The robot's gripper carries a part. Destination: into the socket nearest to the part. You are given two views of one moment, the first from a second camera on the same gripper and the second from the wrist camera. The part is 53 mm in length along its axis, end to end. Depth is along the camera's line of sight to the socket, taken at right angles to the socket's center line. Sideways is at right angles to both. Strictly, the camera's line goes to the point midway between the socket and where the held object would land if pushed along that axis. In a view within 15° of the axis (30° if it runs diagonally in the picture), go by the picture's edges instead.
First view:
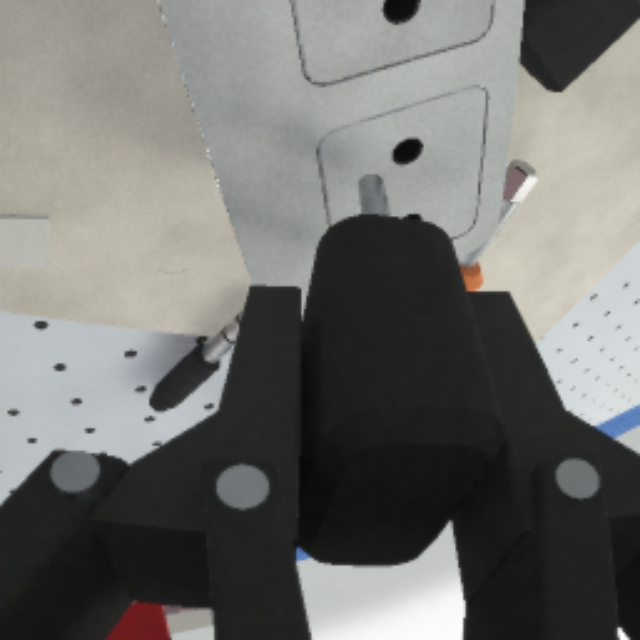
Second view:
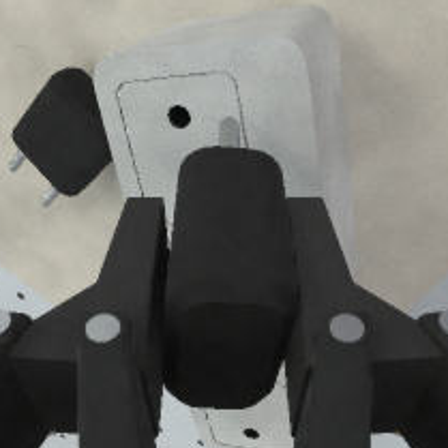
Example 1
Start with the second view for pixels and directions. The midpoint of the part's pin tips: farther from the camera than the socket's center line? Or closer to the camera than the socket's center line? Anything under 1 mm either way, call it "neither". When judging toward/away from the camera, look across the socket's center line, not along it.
closer

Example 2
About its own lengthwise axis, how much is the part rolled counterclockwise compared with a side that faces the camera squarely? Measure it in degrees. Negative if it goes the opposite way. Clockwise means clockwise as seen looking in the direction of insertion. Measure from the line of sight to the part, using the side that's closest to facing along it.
-6

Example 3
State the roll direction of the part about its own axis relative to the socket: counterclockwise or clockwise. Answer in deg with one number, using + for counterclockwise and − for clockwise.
-18

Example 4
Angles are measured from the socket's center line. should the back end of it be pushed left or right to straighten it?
left

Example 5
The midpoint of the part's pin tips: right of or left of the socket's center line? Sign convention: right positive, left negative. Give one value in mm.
7.5

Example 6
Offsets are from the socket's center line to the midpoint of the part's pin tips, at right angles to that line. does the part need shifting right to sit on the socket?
no

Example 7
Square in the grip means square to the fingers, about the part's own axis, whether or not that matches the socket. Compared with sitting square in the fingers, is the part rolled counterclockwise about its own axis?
no
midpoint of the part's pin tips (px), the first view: [359, 230]
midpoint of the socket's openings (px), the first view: [408, 190]
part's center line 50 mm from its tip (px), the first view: [387, 494]
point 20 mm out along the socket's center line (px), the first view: [460, 273]
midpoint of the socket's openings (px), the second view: [187, 154]
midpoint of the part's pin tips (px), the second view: [225, 160]
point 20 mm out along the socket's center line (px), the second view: [150, 192]
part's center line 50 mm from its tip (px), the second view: [225, 349]
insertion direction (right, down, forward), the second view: [0.32, -0.47, 0.82]
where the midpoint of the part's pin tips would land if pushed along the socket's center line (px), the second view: [231, 152]
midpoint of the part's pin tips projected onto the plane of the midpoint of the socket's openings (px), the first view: [349, 211]
